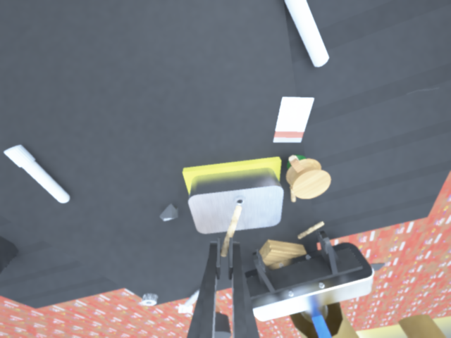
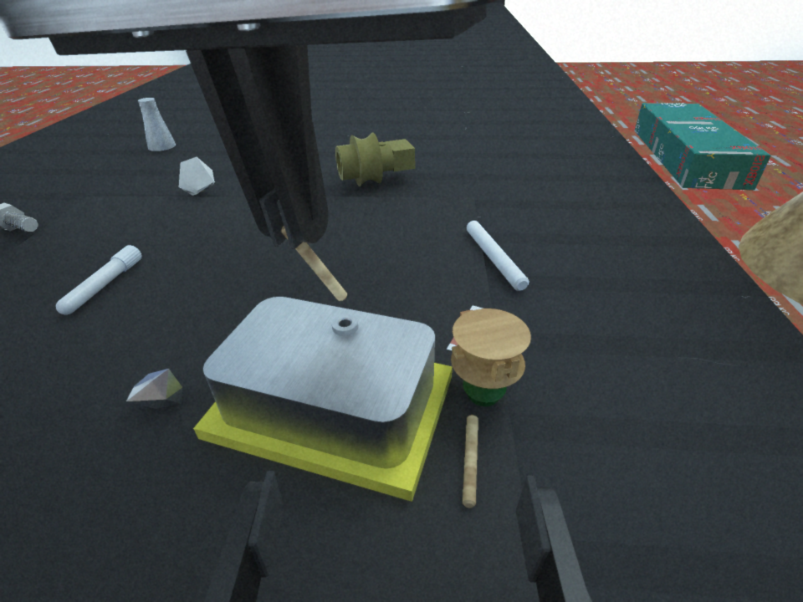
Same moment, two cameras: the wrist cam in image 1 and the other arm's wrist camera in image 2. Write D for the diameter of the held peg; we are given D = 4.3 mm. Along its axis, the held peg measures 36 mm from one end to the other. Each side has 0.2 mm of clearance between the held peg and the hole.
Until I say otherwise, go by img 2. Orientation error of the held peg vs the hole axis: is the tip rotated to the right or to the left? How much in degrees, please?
Right, 26.8°

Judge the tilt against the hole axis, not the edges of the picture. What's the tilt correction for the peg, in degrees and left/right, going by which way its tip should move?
26.8° left

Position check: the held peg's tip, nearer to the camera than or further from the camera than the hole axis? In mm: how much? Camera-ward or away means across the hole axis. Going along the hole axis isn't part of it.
Further, 4.5 mm

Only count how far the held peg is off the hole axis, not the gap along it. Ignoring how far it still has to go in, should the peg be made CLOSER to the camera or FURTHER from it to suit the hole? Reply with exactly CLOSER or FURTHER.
CLOSER

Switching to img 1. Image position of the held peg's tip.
[239, 206]

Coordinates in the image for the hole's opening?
[240, 202]

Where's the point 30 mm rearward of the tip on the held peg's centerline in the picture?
[225, 246]

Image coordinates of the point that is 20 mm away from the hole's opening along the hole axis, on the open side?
[243, 222]

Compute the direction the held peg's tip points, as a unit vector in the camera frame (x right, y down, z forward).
[0.33, -0.73, 0.60]

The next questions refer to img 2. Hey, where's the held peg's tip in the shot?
[343, 297]

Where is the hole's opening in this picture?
[344, 322]

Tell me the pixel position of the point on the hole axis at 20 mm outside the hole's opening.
[339, 279]

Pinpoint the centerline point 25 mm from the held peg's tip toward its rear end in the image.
[304, 250]

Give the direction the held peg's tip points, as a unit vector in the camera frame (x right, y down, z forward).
[0.47, 0.66, 0.59]

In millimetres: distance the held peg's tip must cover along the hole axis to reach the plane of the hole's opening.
8.4 mm

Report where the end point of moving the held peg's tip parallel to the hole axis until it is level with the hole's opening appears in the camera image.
[345, 314]

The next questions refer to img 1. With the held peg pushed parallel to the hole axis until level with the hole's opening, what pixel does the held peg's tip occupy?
[237, 198]
